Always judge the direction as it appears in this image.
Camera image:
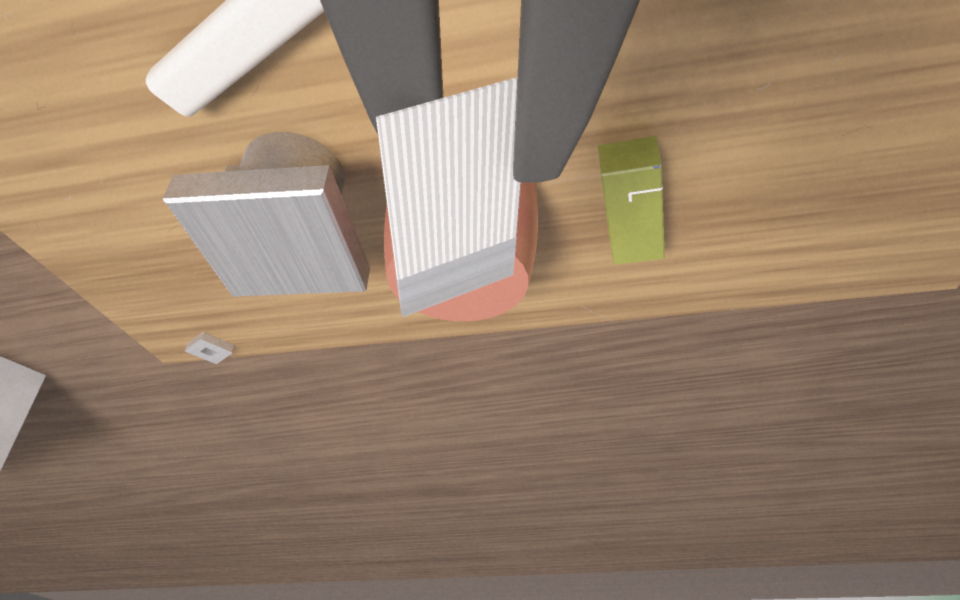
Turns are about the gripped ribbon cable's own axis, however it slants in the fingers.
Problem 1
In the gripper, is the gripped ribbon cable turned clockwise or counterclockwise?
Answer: Counterclockwise
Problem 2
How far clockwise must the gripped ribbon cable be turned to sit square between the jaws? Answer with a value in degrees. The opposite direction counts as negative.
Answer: 27
